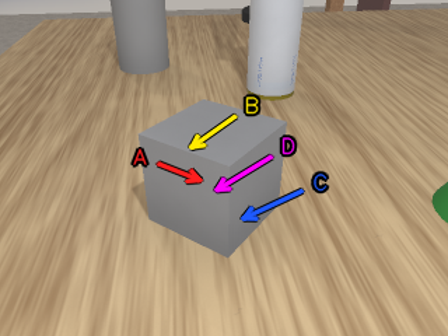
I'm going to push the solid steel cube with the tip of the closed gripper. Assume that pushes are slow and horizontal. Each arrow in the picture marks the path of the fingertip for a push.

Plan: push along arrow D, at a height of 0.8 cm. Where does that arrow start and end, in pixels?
From (270, 157) to (217, 189)

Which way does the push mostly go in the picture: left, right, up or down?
left

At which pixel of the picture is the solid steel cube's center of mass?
(214, 172)

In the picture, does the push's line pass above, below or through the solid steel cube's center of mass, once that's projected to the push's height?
Above it

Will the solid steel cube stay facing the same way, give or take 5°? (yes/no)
no
